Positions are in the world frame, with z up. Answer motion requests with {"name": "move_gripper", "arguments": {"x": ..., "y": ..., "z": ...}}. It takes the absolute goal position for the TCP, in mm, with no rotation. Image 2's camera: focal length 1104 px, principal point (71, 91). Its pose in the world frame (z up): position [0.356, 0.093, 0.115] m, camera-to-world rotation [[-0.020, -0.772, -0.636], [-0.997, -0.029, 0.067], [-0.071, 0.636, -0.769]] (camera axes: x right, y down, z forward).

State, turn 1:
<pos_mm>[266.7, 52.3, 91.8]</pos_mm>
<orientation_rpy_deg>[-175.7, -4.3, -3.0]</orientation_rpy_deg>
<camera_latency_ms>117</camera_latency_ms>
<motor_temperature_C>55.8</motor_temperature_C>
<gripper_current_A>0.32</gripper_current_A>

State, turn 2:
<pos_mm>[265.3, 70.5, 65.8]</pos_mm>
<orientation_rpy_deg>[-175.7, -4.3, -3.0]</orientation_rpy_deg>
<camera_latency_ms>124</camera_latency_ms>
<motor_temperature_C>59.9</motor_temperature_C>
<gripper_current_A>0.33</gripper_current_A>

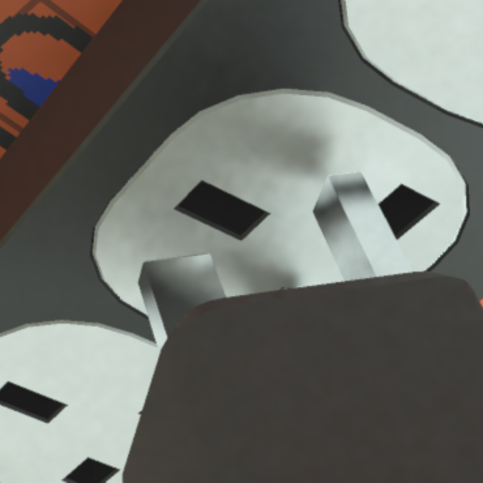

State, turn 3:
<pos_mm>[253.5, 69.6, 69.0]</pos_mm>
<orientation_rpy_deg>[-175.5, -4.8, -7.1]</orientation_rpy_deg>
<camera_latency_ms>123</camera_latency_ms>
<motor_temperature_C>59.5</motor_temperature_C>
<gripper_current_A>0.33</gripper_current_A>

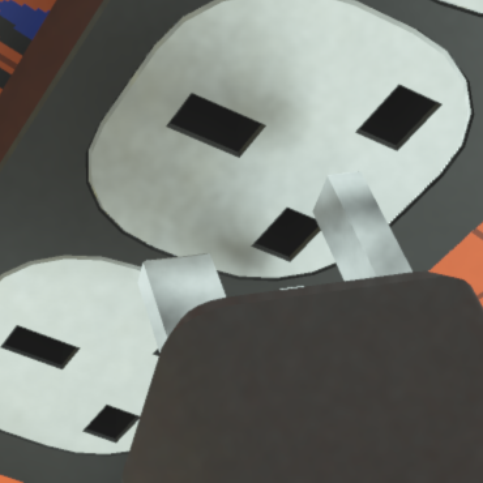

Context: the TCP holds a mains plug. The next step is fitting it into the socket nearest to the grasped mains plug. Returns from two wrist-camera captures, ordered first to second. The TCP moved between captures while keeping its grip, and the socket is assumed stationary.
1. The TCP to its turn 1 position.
{"name": "move_gripper", "arguments": {"x": 266.7, "y": 52.3, "z": 91.8}}
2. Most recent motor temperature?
59.5 C
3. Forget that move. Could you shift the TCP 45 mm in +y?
{"name": "move_gripper", "arguments": {"x": 253.5, "y": 114.6, "z": 69.0}}
